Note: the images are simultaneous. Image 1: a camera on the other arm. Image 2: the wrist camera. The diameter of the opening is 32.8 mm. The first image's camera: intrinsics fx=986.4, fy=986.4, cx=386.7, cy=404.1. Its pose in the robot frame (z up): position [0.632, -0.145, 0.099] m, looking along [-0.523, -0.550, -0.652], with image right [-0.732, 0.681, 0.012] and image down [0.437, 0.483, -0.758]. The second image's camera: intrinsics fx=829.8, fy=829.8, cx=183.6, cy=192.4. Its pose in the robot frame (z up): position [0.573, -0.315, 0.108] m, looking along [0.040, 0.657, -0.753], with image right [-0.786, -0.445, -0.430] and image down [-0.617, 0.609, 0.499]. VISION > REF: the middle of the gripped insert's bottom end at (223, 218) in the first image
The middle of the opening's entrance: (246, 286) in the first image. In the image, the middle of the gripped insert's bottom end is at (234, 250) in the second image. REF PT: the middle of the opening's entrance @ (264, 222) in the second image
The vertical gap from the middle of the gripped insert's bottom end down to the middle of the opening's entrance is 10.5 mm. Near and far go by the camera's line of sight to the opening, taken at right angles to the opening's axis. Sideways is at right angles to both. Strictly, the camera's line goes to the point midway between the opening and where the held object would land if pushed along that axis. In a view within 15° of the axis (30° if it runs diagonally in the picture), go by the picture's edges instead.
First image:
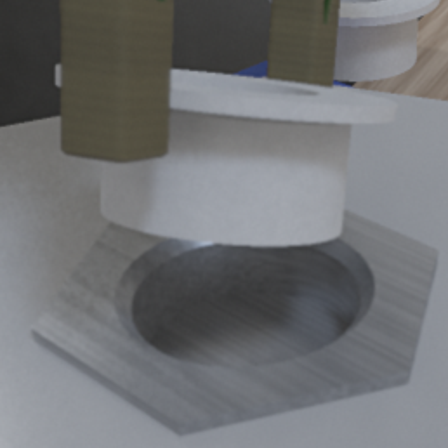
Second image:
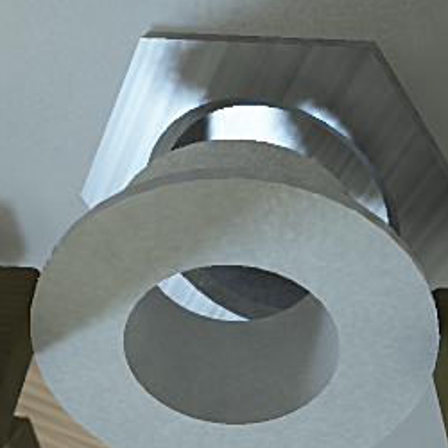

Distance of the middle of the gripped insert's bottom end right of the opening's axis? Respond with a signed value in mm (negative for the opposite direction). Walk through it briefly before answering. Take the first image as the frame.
Leading end at (223, 218), opening at (246, 286)
Gap along the axis ≈ 10.5 mm
Pushed straight in, it lands at (230, 283)
Its miss has a component of 15.1 px left
Scale that way ≈ 7.09 px/mm
Offset = 15.1 / 7.09 = 2.1 mm
Answer: -2.1
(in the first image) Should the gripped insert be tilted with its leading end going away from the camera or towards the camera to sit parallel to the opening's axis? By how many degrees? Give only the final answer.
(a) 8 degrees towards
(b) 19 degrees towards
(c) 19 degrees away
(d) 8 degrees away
c
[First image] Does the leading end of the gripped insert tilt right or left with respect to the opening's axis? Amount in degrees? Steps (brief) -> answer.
Leading end at (223, 218)
10 mm back along its center line: (227, 143)
If it were straight, that would be at (216, 150)
The difference has a component of 12.2 px right
At about 7.73 px/mm, that's 12.2 / 7.73 = 1.6 mm
Its back end leans asin(1.6 / 10) = 9° that way, so its leading end points left
Answer: 9 degrees left
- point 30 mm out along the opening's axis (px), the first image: (226, 81)
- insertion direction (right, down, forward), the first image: [-0.01, 0.76, 0.65]
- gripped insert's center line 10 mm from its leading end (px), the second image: (232, 303)
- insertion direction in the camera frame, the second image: [0.43, -0.50, 0.75]
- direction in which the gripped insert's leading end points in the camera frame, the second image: [0.08, -0.54, 0.83]
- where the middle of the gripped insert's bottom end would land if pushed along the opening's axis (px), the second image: (264, 207)
